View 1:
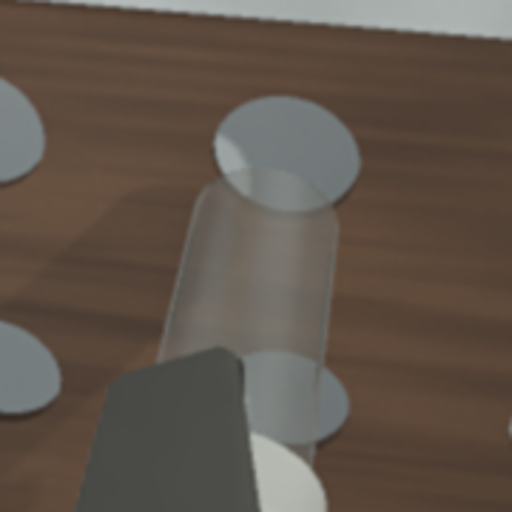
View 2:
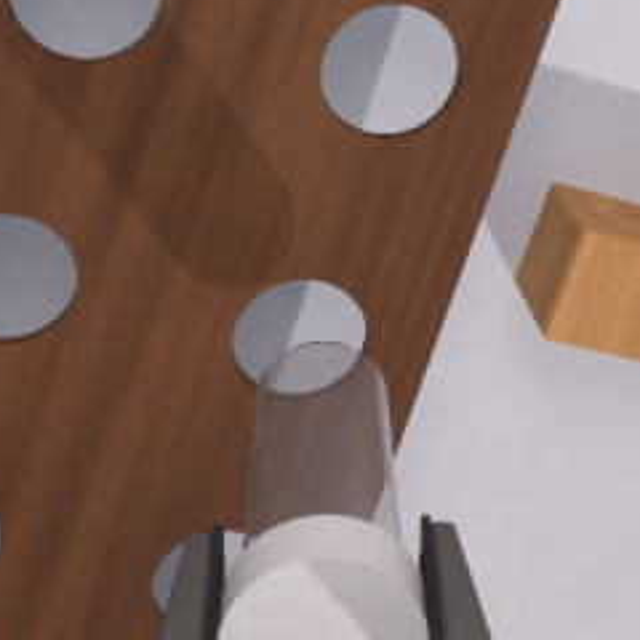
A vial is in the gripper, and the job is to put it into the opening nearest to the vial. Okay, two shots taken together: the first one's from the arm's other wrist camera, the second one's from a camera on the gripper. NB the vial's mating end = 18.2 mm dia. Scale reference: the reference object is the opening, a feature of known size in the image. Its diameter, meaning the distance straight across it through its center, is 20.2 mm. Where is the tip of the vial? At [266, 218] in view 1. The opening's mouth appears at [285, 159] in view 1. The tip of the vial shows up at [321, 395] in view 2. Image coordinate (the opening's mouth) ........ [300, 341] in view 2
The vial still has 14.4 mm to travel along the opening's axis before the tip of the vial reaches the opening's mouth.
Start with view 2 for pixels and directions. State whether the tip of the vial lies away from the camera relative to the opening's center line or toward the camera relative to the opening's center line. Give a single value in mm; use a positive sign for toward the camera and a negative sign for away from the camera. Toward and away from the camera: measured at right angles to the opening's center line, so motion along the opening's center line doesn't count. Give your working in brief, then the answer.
View 2: tip at [321, 395], opening at [300, 341]
View 1: tip at [266, 218], opening at [285, 159]
Let g be the gap along the axis, d the offset away from view 2's camera, and s the offset to the right in view 2
s ≈ 1.7 mm
In view 2 it looks 7.8 mm out along the axis: 0.51 g + 0.86 d - 0.01 s = 7.8
In view 1 it looks 7.5 mm out along the axis: 0.61 g - 0.47 d - 0.64 s = 7.5
Solving: g = 14.5 mm, d = 0.5 mm
=> -0.5

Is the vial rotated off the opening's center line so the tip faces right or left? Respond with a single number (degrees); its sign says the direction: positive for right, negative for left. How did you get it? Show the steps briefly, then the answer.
Tip at [321, 395]
30 mm back along its center line: [322, 544]
If it were straight, that would be at [347, 542]
The difference has a component of 24.8 px left
At about 8.76 px/mm, that's 24.8 / 8.76 = 2.8 mm
Its back end leans asin(2.8 / 30) = 5° that way, so its tip points right
=> 5
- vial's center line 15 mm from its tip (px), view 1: [250, 311]
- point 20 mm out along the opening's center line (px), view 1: [262, 259]
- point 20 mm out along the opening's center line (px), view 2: [312, 419]
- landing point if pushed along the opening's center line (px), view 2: [311, 341]
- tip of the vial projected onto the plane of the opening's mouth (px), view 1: [283, 149]
